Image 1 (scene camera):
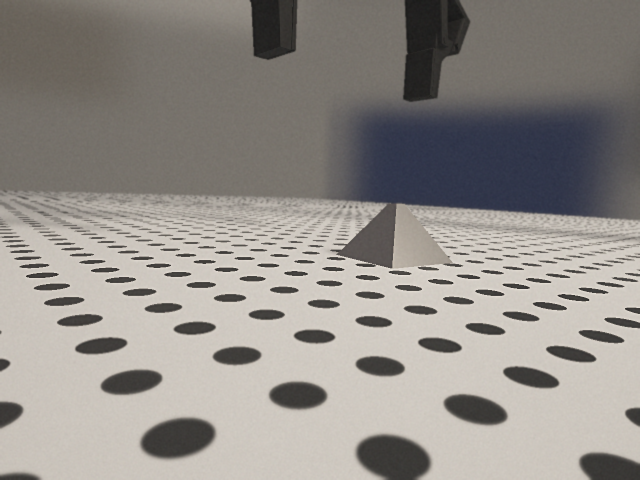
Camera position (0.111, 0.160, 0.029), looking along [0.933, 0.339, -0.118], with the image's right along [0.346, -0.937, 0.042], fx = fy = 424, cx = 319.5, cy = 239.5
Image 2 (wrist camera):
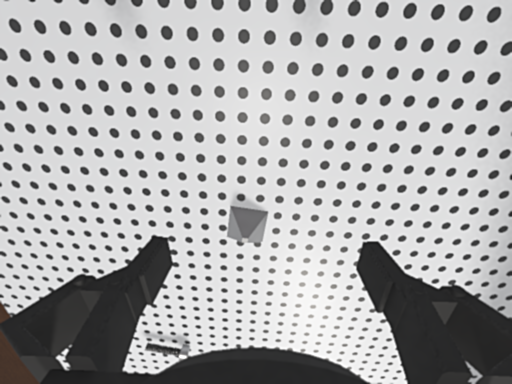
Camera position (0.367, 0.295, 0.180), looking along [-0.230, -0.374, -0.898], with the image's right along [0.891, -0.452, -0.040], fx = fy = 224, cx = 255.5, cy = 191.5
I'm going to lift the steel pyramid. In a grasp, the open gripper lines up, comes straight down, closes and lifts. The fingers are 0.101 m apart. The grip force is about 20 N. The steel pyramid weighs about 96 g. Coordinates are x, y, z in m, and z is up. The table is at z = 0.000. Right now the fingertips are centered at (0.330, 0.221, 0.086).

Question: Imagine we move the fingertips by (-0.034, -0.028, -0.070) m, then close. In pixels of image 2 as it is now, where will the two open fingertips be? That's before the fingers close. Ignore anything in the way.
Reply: (188, 233) and (300, 235)

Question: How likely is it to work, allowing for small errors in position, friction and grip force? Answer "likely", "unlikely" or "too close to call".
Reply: too close to call
